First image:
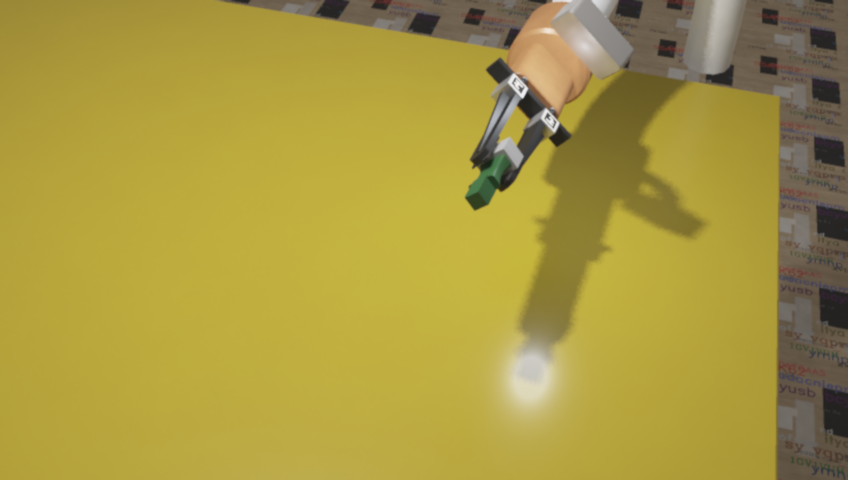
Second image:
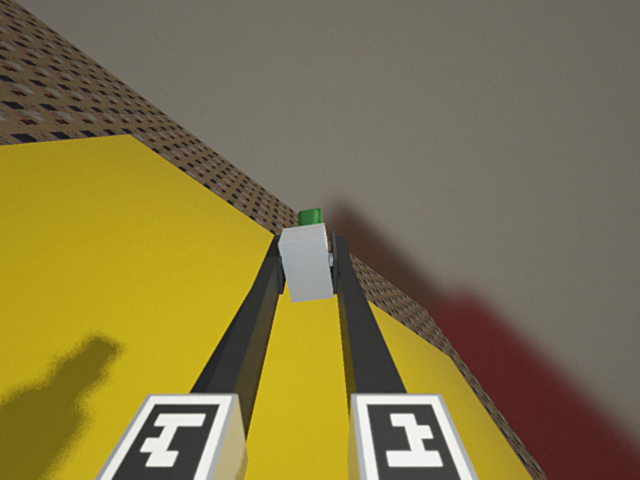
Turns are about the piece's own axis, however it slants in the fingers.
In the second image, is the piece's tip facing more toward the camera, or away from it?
Away

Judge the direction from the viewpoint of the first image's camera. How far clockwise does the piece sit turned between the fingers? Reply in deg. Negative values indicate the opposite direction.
9

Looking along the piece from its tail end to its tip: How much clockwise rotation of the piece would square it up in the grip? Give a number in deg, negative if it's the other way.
9
